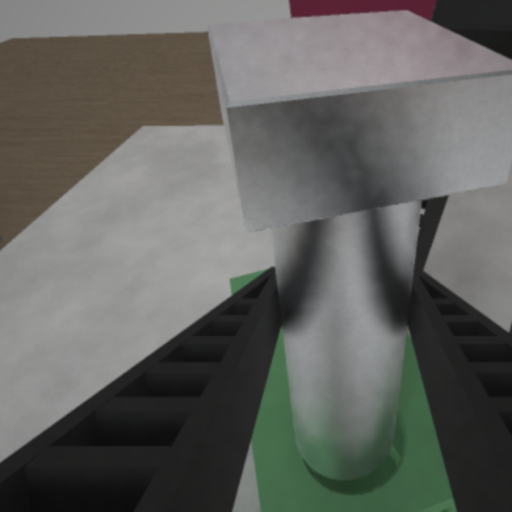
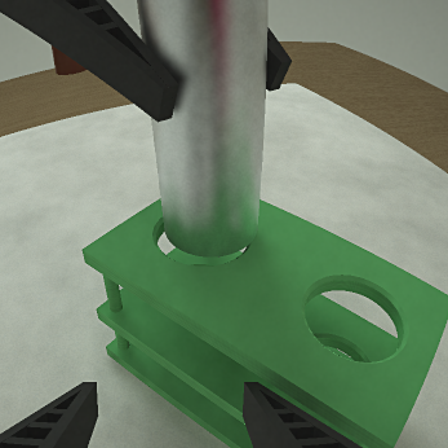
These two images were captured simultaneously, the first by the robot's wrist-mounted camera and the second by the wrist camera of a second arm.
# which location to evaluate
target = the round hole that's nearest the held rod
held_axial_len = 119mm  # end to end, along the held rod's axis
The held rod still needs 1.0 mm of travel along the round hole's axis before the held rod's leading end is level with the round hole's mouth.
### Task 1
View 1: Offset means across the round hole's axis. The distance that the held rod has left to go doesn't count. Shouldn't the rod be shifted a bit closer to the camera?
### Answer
Yes
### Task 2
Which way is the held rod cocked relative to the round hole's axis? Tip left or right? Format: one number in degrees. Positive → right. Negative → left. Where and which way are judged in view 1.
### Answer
-4
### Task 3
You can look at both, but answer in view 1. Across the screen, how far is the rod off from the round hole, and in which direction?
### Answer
3 mm to the left
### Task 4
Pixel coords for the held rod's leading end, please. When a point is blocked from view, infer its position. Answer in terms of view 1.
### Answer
(344, 428)
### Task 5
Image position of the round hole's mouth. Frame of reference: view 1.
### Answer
(353, 434)
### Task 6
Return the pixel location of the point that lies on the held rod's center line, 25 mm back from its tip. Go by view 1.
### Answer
(344, 381)
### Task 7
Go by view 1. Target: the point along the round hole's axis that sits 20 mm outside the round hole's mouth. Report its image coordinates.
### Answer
(349, 398)
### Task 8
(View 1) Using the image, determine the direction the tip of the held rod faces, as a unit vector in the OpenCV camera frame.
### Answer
[0.00, 0.84, 0.55]
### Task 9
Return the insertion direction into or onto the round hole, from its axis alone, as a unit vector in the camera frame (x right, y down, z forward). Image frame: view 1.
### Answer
[0.06, 0.83, 0.56]
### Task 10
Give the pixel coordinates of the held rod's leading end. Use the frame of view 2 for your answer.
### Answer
(210, 229)
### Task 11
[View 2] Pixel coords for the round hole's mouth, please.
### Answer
(202, 232)
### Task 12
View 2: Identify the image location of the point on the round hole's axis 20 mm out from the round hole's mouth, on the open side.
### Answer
(203, 181)
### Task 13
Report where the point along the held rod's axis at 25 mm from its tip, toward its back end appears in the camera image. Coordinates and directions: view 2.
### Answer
(209, 166)
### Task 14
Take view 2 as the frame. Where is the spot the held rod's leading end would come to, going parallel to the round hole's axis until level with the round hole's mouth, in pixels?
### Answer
(210, 232)
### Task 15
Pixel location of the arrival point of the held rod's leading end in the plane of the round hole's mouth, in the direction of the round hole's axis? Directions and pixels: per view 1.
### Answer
(344, 430)
